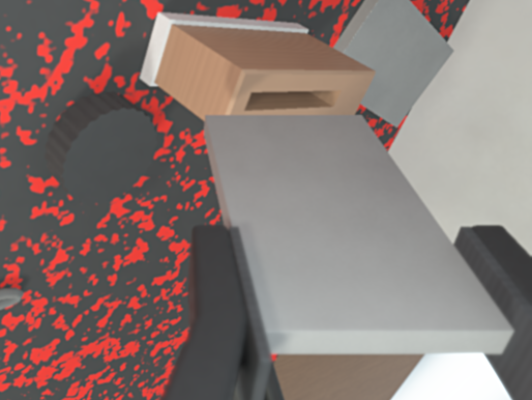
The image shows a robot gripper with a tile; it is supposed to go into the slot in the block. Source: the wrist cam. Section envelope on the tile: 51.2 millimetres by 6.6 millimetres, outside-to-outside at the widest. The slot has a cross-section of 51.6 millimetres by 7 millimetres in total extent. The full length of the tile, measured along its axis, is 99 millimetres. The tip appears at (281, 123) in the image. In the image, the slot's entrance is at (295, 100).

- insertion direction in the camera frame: [-0.54, -0.59, 0.59]
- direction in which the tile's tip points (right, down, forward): [0.00, -0.61, 0.80]
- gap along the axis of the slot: 15.7 mm
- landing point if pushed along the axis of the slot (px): (250, 102)
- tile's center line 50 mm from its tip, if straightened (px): (404, 208)

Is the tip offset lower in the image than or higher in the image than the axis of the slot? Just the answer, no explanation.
lower

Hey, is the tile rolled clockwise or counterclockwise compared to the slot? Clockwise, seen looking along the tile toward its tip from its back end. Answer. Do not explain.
counterclockwise

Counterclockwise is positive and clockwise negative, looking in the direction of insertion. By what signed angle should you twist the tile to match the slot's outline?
-15°

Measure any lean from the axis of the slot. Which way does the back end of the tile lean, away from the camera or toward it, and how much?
Toward the camera, 31 degrees.

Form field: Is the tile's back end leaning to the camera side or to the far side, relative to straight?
The back end leans 31° to the camera side.

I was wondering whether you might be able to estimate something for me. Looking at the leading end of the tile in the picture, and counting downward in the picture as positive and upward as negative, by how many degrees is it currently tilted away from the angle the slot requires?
-13°

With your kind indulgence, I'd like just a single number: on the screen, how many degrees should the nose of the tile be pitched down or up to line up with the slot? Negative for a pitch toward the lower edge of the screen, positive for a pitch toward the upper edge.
-13°

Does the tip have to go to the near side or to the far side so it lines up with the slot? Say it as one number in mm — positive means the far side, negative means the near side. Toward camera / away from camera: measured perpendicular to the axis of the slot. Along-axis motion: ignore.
+22.7

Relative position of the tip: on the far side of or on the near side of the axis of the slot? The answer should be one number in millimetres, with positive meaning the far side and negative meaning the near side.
-22.7
